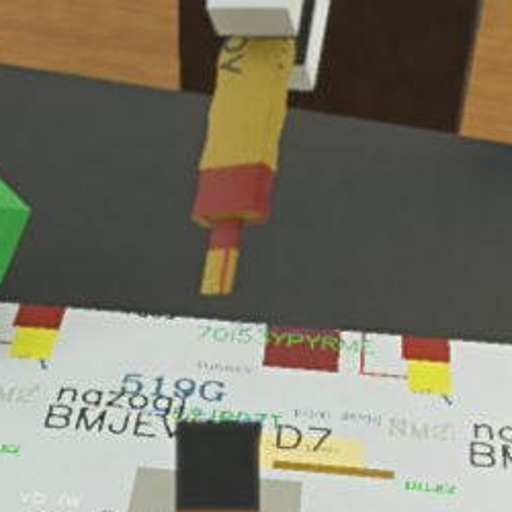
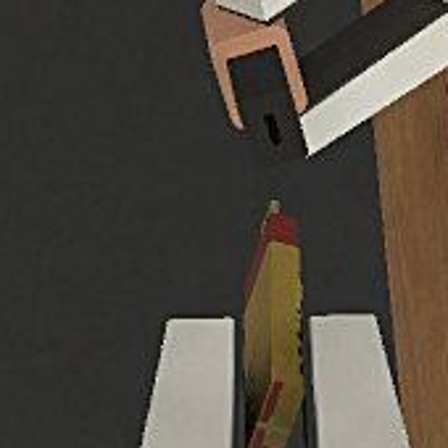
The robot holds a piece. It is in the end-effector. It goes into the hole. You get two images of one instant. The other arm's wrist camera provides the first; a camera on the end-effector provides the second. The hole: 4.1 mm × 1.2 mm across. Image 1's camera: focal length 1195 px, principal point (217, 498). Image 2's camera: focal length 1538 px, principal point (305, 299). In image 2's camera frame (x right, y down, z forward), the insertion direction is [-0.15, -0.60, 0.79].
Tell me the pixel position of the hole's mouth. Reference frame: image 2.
(273, 129)
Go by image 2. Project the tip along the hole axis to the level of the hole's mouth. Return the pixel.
(251, 137)
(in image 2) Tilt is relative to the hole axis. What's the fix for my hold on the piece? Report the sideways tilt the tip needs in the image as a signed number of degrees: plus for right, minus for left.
-5°
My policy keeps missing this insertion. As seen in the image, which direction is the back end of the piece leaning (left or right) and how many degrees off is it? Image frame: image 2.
Left, 5 degrees
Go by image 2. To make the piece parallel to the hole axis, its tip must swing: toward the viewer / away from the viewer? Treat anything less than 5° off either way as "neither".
Toward
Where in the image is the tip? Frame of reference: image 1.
(215, 293)
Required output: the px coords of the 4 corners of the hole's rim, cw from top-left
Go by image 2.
(263, 115), (273, 112), (283, 143), (272, 146)
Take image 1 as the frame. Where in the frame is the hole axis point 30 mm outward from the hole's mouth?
(217, 154)
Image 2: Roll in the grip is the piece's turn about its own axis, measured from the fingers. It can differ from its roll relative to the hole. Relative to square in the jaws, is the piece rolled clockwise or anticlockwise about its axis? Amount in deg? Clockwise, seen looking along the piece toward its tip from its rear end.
18° clockwise
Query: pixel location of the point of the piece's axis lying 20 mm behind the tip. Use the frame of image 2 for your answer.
(271, 313)
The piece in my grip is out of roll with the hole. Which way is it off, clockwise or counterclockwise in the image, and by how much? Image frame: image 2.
Clockwise, by 32°.
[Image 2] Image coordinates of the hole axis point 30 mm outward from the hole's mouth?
(316, 295)
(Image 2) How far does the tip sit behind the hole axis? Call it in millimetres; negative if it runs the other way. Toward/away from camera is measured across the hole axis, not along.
0.3
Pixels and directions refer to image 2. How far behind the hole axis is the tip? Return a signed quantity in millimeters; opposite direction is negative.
0.3
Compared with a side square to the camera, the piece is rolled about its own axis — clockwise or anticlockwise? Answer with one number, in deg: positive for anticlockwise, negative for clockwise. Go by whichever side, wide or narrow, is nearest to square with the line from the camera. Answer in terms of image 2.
-18
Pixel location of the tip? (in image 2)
(269, 215)
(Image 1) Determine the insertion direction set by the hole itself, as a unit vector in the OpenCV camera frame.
[0.00, 1.00, -0.08]
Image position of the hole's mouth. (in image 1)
(217, 424)
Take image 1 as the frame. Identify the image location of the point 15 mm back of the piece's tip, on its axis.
(237, 167)
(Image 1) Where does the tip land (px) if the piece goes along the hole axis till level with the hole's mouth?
(215, 427)
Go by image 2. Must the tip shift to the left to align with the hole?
No
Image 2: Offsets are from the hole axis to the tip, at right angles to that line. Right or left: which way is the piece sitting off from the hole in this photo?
left
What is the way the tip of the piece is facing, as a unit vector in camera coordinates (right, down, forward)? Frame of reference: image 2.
[-0.03, -0.49, 0.87]
